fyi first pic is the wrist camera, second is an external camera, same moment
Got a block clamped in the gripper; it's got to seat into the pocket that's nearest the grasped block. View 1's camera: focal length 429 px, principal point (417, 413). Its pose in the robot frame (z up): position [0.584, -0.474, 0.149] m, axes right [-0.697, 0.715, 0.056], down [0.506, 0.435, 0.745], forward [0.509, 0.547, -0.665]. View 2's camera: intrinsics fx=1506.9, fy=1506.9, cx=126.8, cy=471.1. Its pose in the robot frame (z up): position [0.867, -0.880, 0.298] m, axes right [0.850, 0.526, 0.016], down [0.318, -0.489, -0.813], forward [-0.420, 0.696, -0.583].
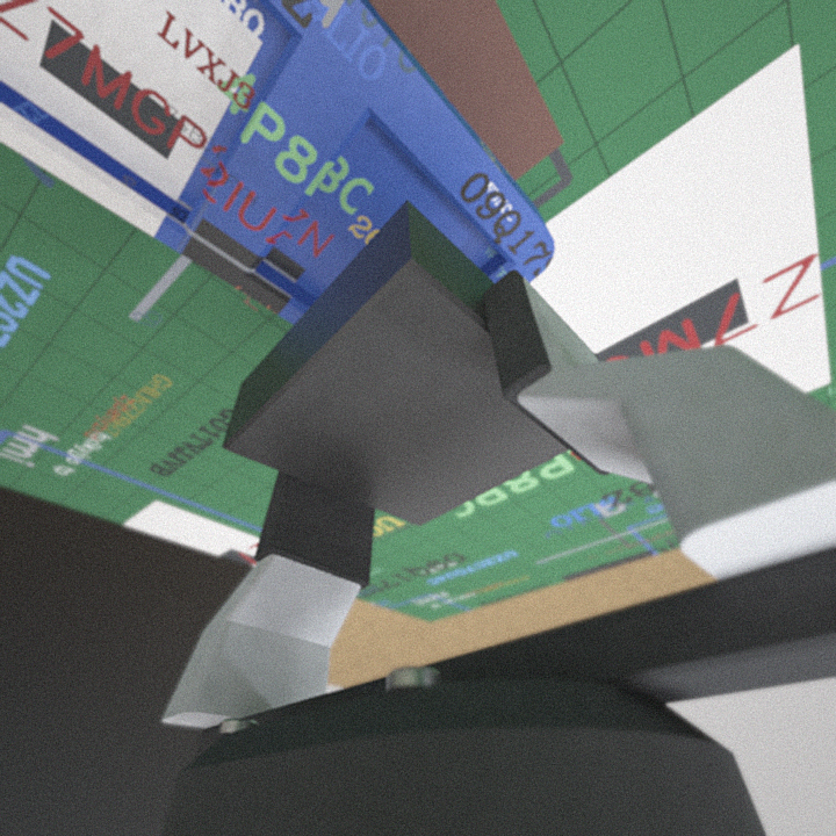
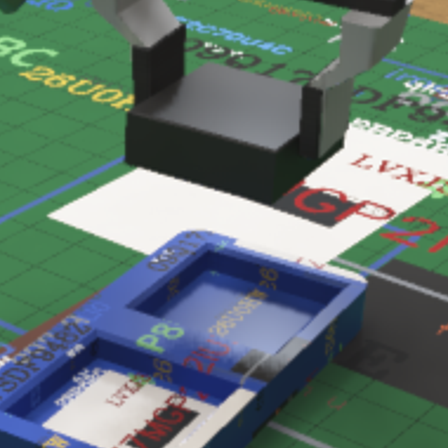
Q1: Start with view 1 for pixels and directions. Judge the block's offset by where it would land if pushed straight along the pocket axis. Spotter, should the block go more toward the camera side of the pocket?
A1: No
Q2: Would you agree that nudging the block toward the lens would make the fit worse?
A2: Yes
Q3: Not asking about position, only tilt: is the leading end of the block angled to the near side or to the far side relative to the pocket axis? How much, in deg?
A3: 1° to the near side
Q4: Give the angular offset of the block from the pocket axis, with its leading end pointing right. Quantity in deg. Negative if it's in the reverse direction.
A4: 0
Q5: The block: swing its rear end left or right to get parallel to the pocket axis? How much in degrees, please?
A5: 0°
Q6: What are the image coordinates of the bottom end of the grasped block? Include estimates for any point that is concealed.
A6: (413, 373)
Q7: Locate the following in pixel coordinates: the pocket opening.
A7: (381, 269)
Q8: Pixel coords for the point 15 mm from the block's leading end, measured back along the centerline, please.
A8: (416, 420)
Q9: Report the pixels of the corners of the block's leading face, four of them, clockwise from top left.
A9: (407, 204), (577, 365), (416, 465), (246, 380)
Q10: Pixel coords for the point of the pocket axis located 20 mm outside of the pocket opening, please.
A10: (381, 304)
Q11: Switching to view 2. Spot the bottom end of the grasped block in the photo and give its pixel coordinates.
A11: (235, 157)
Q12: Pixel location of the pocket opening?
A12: (238, 295)
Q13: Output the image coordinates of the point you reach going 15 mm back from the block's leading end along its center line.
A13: (238, 118)
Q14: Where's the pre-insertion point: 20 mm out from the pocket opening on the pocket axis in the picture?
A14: (242, 248)
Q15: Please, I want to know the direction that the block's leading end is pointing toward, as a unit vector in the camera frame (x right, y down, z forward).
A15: [-0.04, 0.81, 0.59]
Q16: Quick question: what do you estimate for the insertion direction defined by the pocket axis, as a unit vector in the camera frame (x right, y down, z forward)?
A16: [-0.02, 0.81, 0.58]
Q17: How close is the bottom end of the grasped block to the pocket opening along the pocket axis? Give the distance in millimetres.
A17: 53.0 mm
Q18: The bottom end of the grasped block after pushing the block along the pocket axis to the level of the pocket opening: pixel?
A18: (227, 286)
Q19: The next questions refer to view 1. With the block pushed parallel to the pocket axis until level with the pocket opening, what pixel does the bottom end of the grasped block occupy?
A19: (405, 262)
